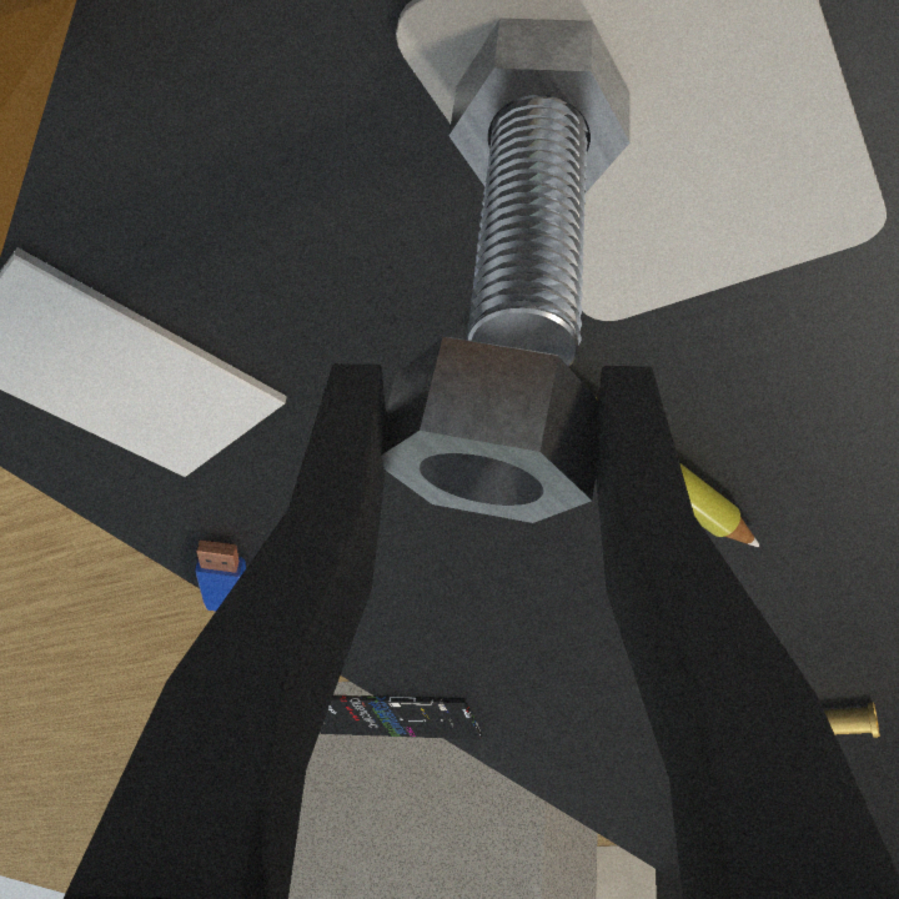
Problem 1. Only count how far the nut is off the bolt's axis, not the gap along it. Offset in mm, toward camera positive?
-2.7 mm
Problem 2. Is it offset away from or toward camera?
Away
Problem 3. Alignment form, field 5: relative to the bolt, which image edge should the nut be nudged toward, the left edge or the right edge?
Right edge
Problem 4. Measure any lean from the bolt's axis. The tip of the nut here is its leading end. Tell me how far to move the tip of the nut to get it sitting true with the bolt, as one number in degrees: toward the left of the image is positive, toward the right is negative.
6°
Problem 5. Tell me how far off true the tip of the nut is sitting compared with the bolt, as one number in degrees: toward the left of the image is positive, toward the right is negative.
-6°
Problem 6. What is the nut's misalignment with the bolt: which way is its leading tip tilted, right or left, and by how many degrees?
Right, 6 degrees
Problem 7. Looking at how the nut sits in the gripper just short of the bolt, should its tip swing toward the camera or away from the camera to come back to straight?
Its tip should swing 11° away from the camera.
